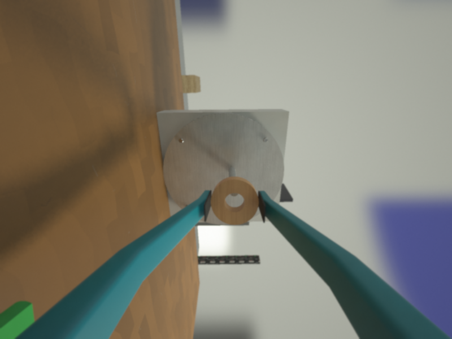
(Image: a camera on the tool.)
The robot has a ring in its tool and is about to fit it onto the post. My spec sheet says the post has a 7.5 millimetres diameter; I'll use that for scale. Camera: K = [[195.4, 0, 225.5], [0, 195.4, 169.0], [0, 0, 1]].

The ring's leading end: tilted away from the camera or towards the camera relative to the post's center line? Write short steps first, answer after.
Leading end at [234, 198]
10 mm back along its center line: [234, 202]
If it were straight, that would be at [235, 204]
The difference has a component of 2.2 px towards the camera
At about 1.12 px/mm, that's 2.2 / 1.12 = 2.0 mm
Its tail end leans asin(2.0 / 10) = 12° that way, so its leading end points away from the camera
So: away

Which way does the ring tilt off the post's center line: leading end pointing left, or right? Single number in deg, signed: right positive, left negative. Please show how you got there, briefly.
Leading end at [234, 198]
10 mm back along its center line: [234, 202]
If it were straight, that would be at [235, 204]
The difference has a component of 0.4 px left
At about 1.3 px/mm, that's 0.4 / 1.3 = 0.3 mm
Its tail end leans asin(0.3 / 10) = 2° that way, so its leading end points right
So: 2

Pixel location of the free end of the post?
[234, 192]

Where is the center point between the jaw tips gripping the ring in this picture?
[234, 197]

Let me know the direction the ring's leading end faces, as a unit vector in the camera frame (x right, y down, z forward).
[0.05, -0.19, 0.98]

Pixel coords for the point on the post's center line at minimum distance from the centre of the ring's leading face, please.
[234, 196]
